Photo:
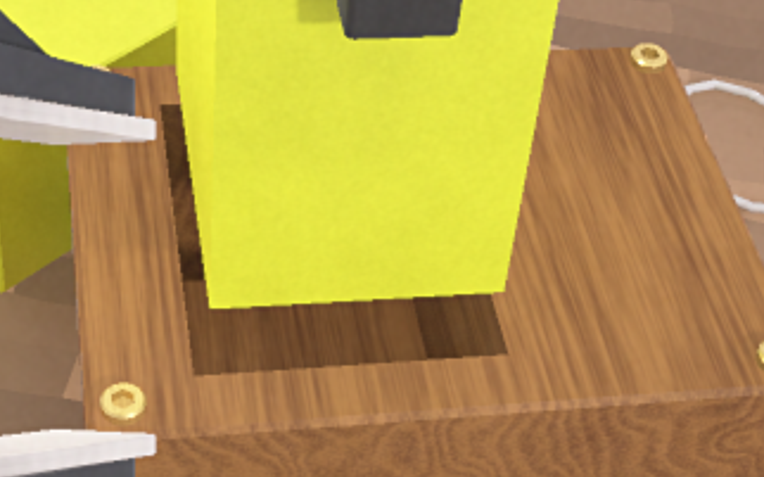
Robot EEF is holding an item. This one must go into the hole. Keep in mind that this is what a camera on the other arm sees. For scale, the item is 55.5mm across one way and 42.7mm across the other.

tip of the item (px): (329, 179)
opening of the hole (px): (323, 222)
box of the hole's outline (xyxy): [159, 93, 508, 376]
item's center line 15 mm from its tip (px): (336, 101)
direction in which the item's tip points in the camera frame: [-0.06, 0.73, 0.69]
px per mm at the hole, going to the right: 6.2
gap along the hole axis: 13 mm
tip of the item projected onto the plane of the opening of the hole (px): (323, 239)
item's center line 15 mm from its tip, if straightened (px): (337, 105)
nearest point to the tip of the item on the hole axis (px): (329, 162)

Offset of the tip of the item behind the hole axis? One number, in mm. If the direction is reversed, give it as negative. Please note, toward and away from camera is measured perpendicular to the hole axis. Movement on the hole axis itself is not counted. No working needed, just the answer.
-4

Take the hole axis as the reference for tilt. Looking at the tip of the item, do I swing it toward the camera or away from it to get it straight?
Away

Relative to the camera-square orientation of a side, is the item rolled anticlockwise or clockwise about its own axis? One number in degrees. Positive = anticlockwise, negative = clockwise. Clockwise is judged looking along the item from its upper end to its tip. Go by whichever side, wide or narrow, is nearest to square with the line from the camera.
+12
